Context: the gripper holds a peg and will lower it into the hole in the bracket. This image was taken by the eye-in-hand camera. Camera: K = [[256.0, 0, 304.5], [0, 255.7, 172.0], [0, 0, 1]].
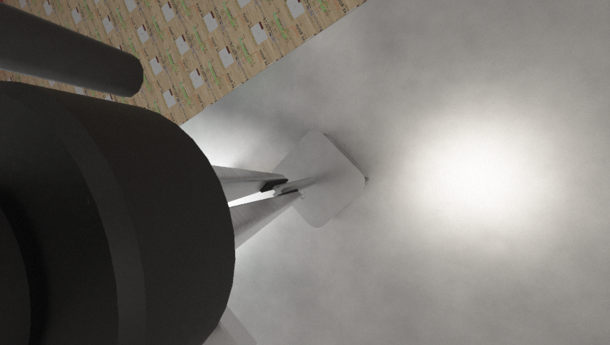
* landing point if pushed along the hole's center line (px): (313, 181)
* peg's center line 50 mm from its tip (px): (293, 187)
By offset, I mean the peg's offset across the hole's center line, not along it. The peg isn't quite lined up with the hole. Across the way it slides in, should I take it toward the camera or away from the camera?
away
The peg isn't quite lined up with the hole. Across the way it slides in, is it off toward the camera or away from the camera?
toward
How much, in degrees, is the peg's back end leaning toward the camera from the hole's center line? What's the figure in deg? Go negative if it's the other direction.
0
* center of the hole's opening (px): (300, 194)
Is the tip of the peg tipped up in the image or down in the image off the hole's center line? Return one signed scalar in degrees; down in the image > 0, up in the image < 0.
0
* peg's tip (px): (311, 181)
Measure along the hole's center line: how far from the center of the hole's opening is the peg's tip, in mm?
Unclear from this far: about 0 to 21 mm. A closer look would help.
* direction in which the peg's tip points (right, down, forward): [0.32, -0.05, 0.95]
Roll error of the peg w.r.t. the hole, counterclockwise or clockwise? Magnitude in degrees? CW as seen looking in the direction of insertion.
Hard to tell from this view: probably between 22° clockwise and 7° counterclockwise. A closer look or another angle would help.
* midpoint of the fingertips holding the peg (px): (289, 187)
